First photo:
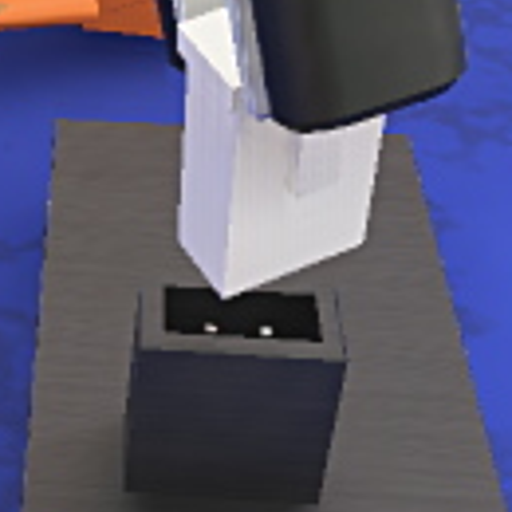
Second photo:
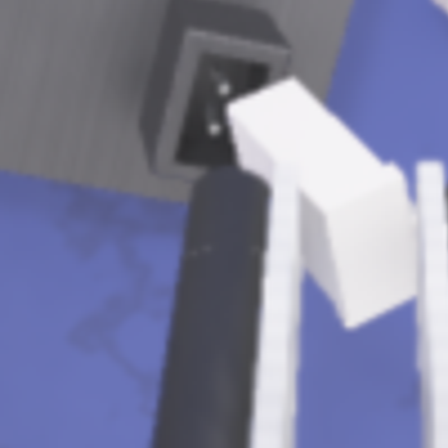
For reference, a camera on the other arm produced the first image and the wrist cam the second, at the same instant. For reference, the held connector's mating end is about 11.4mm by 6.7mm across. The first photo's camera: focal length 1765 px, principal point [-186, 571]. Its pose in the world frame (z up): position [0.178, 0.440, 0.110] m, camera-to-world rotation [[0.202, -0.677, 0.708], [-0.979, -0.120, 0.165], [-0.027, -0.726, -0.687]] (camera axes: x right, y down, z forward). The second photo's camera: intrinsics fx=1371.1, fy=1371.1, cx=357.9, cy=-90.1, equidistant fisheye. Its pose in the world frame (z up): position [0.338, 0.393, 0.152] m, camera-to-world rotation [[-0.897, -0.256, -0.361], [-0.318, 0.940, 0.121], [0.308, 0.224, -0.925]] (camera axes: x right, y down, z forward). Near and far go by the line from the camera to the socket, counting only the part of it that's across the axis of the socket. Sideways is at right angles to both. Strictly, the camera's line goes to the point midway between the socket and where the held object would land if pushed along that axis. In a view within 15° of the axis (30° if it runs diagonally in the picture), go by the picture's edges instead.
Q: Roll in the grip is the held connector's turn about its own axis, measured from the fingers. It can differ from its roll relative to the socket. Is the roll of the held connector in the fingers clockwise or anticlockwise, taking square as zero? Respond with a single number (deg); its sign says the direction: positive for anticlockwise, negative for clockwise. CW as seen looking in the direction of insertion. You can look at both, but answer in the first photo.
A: 10
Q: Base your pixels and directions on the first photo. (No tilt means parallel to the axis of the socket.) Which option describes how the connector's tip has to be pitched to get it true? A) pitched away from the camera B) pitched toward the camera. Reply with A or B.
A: B
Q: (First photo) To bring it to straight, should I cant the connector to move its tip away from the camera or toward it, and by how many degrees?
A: Tip toward the camera, 17°
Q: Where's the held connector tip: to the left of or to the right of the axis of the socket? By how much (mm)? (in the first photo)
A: 1.3 mm right
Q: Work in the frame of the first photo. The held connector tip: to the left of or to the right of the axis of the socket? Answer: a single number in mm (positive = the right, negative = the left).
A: 1.3
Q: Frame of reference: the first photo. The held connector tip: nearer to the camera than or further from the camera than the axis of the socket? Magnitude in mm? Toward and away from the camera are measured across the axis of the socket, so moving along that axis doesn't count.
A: 3.1 mm nearer
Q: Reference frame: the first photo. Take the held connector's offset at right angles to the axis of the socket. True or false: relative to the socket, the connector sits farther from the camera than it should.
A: False
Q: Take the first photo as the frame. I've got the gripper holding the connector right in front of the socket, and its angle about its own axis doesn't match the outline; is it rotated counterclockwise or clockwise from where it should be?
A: It's rotated 29° counterclockwise from where it should be.
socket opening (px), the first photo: [241, 313]
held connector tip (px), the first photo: [269, 244]
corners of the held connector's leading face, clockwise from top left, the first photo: [178, 243], [314, 190], [362, 246], [222, 301]
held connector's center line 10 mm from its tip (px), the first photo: [281, 141]
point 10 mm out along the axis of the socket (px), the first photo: [259, 197]
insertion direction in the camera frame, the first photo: [0.02, 0.77, 0.63]
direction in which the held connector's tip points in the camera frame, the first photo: [0.13, 0.56, 0.82]
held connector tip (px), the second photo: [270, 141]
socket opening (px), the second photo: [221, 114]
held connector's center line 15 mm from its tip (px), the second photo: [346, 222]
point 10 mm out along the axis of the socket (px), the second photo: [237, 152]
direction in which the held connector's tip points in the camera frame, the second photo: [-0.48, -0.33, 0.81]
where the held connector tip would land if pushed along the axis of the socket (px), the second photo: [255, 112]
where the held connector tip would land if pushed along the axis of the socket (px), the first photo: [254, 336]
